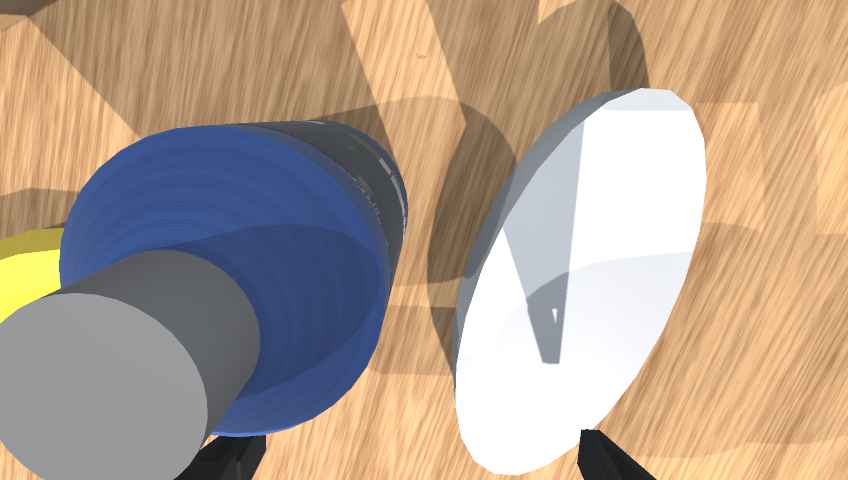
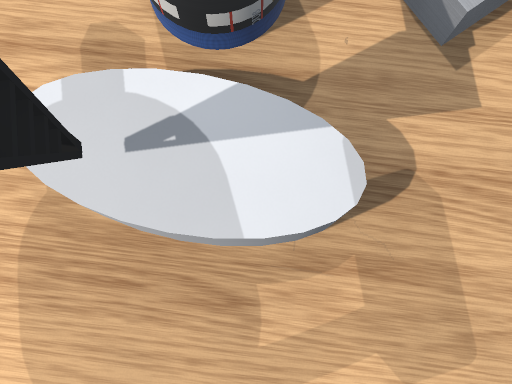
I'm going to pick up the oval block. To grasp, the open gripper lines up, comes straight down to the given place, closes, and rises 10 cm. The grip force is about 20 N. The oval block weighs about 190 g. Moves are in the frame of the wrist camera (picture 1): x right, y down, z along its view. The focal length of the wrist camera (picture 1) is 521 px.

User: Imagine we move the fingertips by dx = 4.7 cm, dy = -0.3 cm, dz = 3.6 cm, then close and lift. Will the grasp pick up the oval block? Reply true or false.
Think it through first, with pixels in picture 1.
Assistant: Open fingertips: (427, 388) and (681, 399)
Their height above the table: 2.0 cm
Way in: clear.
The fingers overlap it by 1.3 cm from their tips.
Width at the pads: 5.1 cm
Once gripped, the pads press on it about 15° from head-on.
Weight: about 190 g
Center of mass: (561, 283), 4.2 cm horizontally from the middle of where it's gripped
The pads can hold that.
Answer: true
